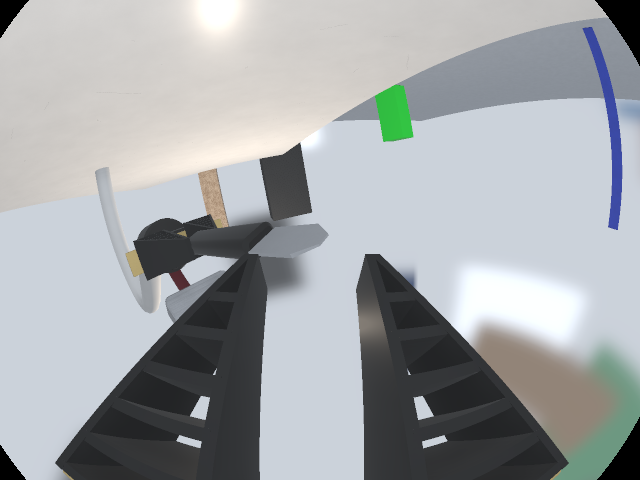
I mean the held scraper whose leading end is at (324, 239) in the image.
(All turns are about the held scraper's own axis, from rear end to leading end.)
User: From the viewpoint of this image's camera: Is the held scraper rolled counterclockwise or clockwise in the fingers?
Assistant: Counterclockwise

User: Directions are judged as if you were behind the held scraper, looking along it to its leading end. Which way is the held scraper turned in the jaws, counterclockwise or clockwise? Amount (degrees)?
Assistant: 18° clockwise

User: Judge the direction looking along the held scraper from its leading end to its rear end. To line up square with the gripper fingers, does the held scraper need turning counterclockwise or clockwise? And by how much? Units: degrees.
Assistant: 18° clockwise
